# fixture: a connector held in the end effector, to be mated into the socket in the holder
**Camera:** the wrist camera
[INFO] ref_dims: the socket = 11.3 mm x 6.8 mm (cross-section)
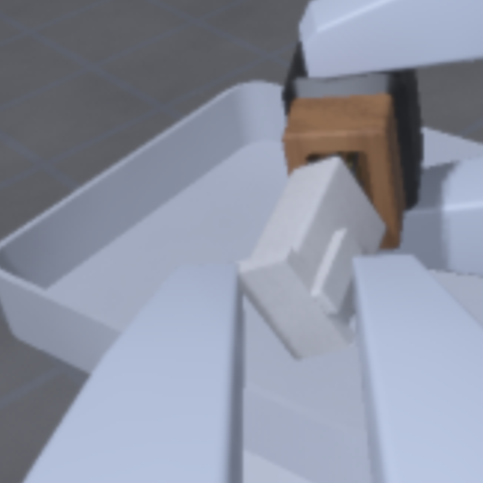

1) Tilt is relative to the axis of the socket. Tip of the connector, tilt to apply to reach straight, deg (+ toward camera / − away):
-8°
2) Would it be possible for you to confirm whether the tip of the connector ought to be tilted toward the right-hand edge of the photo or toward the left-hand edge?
It ought to be tilted toward the left-hand edge.
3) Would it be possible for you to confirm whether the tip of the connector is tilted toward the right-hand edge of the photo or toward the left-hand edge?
It is tilted toward the right-hand edge.
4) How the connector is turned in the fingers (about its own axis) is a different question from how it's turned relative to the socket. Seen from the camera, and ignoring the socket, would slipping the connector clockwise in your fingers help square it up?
Yes
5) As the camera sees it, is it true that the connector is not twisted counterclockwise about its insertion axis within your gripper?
No
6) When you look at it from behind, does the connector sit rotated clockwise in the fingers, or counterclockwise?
counterclockwise
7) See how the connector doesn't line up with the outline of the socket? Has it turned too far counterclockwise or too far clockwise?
counterclockwise
